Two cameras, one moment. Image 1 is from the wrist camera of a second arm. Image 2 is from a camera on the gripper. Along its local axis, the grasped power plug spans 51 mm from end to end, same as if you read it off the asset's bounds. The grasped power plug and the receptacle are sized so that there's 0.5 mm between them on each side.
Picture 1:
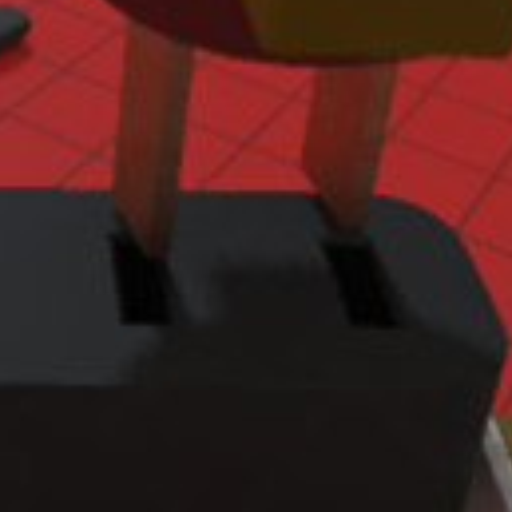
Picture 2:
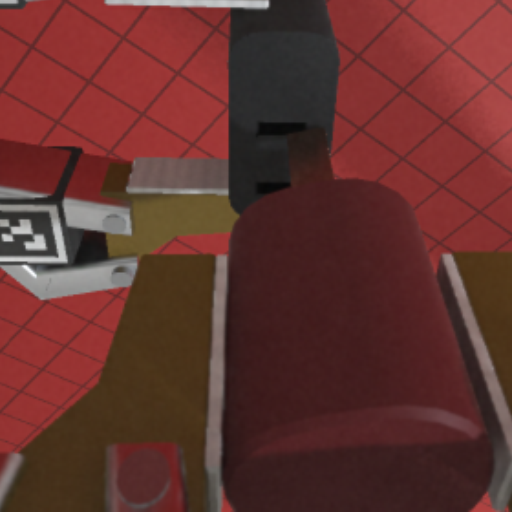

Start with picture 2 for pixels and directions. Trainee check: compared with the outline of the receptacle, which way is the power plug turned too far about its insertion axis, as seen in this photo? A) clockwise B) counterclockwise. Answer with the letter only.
B
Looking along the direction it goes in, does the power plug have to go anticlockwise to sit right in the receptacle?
No
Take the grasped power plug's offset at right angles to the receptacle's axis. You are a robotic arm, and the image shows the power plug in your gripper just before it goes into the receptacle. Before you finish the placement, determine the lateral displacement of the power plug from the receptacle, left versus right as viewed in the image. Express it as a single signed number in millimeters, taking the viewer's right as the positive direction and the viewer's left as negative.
+5.5 mm
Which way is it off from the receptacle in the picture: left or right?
Right
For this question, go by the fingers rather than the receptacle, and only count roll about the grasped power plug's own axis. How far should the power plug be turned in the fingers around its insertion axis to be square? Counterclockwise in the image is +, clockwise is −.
-14.0°
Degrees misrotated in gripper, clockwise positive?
-14.0°
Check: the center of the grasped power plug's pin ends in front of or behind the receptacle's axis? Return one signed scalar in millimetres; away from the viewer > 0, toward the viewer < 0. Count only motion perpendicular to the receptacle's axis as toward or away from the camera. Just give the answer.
0.8
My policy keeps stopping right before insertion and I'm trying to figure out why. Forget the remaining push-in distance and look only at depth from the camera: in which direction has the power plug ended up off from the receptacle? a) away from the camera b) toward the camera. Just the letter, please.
a
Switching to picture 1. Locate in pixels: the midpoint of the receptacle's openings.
(252, 278)
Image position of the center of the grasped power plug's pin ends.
(237, 214)
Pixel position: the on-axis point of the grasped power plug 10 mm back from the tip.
(257, 75)
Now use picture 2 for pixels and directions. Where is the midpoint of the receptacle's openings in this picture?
(280, 160)
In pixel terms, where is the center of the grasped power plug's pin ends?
(313, 162)
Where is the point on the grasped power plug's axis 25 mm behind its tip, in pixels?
(330, 280)
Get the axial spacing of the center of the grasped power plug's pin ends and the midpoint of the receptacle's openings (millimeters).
0.3
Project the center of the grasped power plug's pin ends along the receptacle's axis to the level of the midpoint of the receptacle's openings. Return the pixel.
(312, 161)
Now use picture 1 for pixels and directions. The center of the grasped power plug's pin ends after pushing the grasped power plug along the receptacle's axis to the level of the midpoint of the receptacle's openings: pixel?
(236, 218)
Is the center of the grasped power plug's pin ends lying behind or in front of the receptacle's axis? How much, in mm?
5.4 mm behind
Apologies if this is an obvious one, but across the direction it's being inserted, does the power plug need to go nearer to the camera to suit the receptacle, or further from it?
nearer
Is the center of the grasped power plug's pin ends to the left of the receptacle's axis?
yes
